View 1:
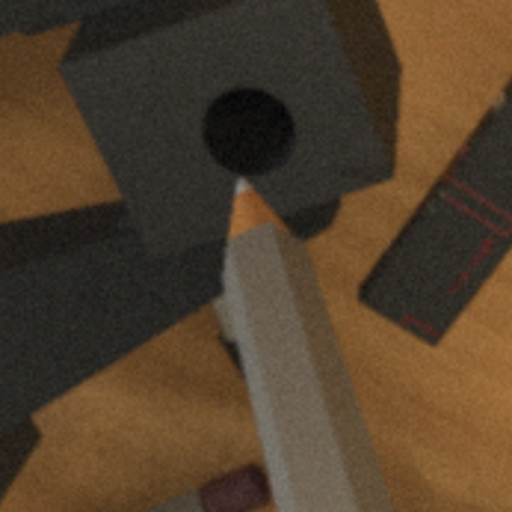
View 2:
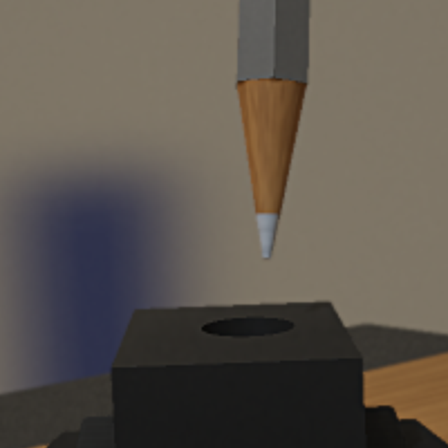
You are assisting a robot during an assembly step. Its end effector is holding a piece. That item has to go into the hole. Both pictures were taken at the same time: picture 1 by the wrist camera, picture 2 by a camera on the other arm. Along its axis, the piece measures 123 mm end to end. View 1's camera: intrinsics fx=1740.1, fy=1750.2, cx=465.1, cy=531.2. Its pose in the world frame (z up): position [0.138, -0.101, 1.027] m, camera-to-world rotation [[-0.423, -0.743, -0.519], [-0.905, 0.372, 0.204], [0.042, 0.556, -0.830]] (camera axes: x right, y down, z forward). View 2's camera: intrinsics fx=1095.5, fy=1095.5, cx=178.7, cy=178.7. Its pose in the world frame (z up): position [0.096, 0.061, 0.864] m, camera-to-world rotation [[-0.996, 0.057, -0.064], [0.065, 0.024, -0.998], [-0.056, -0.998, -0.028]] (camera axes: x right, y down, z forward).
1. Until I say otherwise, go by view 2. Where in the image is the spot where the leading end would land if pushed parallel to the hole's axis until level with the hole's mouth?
(270, 327)
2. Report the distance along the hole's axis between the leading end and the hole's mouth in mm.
8 mm
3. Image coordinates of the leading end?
(267, 258)
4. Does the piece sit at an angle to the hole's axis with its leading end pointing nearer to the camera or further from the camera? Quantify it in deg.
11° nearer
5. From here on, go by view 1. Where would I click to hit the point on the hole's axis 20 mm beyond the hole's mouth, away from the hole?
(230, 210)
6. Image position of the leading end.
(242, 183)
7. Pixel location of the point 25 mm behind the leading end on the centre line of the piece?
(272, 291)
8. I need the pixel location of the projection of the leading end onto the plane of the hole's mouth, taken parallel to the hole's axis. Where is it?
(249, 154)
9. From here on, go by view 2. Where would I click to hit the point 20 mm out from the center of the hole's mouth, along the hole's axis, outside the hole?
(240, 143)
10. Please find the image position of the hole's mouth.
(248, 326)
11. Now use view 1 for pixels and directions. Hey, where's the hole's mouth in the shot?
(249, 132)
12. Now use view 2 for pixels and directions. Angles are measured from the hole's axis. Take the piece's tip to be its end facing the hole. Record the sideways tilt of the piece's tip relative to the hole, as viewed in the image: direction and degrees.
Left, 4°
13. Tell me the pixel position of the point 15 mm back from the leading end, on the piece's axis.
(270, 121)
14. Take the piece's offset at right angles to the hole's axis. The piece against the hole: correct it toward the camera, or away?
away
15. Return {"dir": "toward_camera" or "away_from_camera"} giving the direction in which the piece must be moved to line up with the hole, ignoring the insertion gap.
{"dir": "away_from_camera"}
